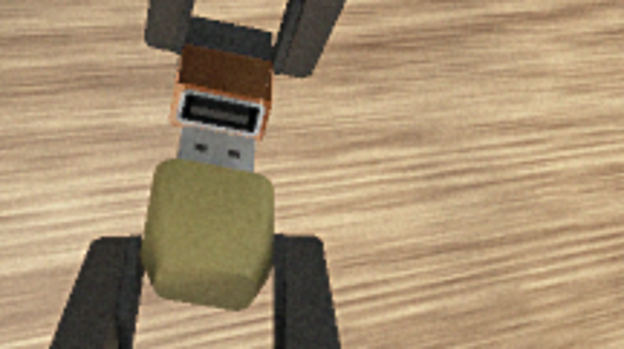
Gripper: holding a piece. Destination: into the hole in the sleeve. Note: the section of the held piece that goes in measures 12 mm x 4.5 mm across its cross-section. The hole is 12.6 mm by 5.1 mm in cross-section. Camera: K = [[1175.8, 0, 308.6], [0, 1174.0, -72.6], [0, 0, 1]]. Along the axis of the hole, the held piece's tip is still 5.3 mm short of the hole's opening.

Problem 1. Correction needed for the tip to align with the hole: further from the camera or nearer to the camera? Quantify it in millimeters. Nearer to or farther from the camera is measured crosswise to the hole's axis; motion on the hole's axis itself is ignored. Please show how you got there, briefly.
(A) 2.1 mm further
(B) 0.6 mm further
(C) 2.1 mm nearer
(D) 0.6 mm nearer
Tip at (216, 141), hole at (220, 113)
Gap along the axis ≈ 5.3 mm
Pushed straight in, it lands at (218, 123)
Its miss has a component of 10.7 px further from the camera
Scale that way ≈ 5.12 px/mm
Offset = 10.7 / 5.12 = 2.1 mm
Answer: C

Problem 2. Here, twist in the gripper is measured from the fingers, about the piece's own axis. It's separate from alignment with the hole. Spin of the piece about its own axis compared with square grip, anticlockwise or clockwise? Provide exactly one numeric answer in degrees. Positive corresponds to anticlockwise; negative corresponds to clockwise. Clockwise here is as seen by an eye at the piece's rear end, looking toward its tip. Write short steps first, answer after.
Across its tip, its midline runs from (180, 135) to (252, 148)
Square in the fingers, that would run from (179, 142) to (253, 141)
So it's rolled about 13° clockwise
Answer: -13
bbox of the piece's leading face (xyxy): [177, 123, 255, 160]
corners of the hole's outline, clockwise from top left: (186, 92), (261, 107), (254, 133), (179, 118)
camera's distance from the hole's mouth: 19.7 cm
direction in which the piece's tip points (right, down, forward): [-0.03, -0.40, 0.92]
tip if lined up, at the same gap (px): (218, 131)
